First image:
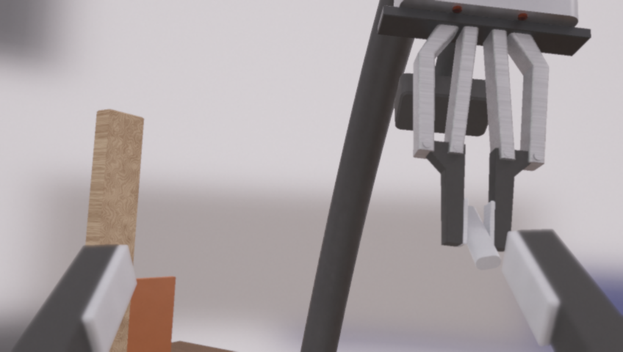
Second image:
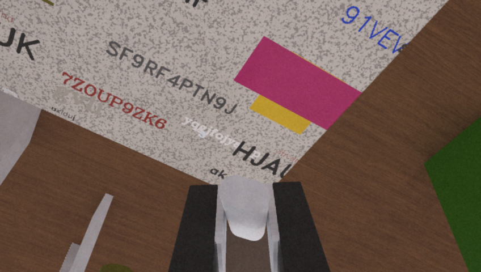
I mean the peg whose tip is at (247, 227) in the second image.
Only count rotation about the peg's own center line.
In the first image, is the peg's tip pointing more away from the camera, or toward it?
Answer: toward
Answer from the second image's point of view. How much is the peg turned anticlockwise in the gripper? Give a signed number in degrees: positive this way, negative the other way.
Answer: -19
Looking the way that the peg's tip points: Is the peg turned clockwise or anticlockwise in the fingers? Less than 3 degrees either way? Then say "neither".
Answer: clockwise
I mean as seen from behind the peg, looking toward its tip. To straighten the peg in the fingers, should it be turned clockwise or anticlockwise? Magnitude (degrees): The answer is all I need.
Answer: 19 degrees anticlockwise
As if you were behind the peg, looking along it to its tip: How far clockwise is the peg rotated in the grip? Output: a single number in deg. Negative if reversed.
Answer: 19
